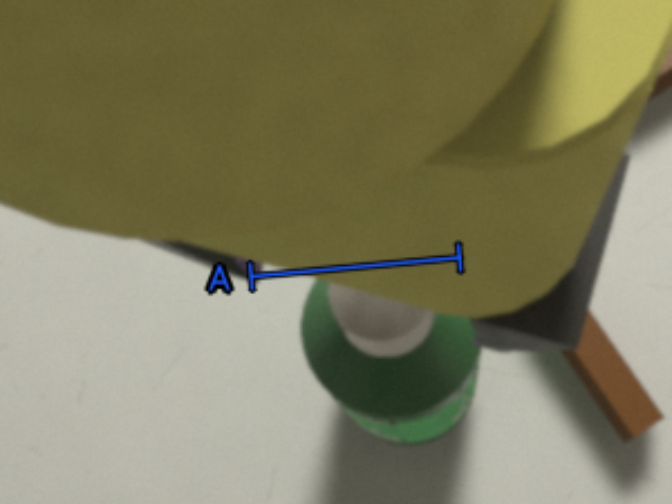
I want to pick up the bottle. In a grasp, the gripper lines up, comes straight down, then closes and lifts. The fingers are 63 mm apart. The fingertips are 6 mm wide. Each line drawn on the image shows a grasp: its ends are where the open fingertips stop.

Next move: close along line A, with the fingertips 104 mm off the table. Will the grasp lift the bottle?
No
